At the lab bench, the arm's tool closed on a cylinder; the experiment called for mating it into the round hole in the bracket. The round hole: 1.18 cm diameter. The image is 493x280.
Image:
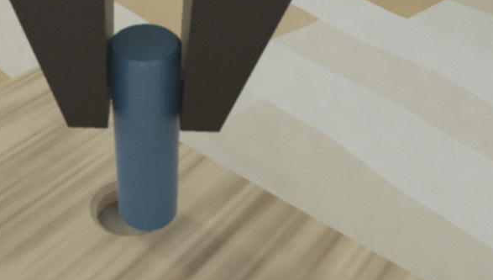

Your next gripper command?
Swing the cylinder's top 2 degrees right and 3 degrees farther from the camera, pivoting on its bottom. Move the cylinder 3 mm left and 3 mm farther from the camera. Then push it straight in.

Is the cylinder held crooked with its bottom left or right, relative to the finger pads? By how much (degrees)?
2 degrees right
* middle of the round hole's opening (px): (128, 206)
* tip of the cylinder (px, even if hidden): (148, 209)
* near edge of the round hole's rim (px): (127, 231)
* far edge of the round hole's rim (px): (129, 183)
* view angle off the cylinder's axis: 40 degrees
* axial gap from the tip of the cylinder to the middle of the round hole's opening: 2 mm
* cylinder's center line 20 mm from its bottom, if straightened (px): (152, 119)
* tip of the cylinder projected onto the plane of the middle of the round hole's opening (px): (147, 218)
